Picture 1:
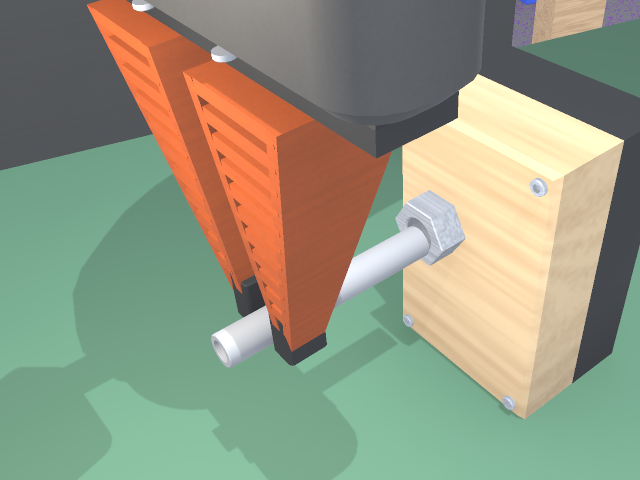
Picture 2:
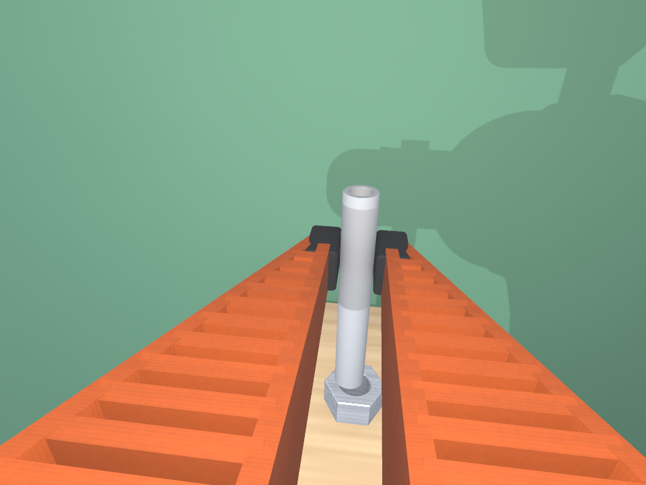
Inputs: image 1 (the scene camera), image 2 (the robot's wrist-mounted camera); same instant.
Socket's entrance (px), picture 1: (417, 234)
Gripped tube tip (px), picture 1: (417, 241)
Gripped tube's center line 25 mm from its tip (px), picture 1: (355, 275)
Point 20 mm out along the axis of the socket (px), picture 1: (369, 262)
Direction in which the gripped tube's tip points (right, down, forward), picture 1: [0.80, -0.41, 0.44]
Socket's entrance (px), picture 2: (355, 382)
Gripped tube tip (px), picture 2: (349, 377)
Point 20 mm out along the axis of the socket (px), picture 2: (358, 340)
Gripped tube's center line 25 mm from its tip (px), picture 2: (352, 324)
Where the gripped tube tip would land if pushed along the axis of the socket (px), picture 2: (348, 381)
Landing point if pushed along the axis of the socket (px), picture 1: (422, 238)

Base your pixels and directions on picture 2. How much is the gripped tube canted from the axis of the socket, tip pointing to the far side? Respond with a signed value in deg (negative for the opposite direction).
+1

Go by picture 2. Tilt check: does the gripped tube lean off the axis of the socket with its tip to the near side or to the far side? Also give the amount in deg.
1 deg to the far side

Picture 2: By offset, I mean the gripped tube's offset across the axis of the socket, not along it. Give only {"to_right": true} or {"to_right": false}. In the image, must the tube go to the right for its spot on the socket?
{"to_right": true}

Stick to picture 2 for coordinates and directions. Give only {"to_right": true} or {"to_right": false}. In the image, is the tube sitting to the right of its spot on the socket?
{"to_right": false}

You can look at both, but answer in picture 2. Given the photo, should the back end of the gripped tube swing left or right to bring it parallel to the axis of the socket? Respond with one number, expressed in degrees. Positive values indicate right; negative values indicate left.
0

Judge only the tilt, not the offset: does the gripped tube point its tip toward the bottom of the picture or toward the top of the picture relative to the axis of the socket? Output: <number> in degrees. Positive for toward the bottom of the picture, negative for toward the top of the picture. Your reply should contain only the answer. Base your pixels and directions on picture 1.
0

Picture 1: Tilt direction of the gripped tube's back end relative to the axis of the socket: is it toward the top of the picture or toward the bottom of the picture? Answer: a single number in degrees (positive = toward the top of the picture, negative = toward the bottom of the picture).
0

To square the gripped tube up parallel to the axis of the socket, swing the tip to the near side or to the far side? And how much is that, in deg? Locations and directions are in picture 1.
1 deg to the near side
